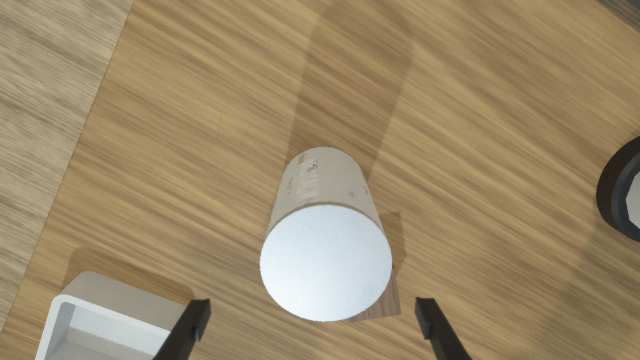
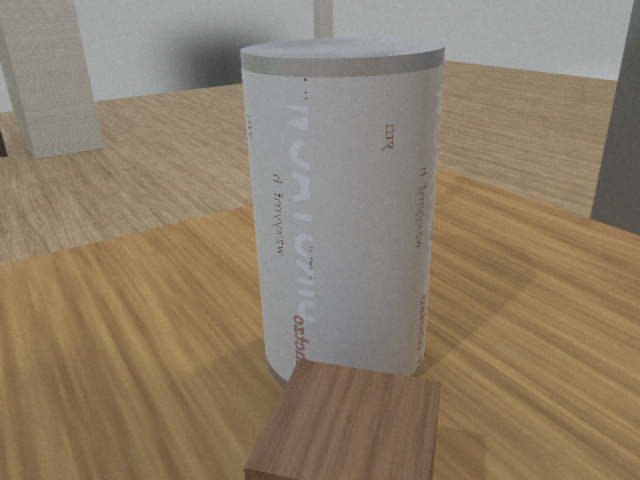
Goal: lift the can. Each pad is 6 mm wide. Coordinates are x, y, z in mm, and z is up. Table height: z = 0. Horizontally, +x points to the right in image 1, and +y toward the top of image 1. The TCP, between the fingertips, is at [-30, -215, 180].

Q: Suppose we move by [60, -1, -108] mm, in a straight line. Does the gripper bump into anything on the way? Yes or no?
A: Yes
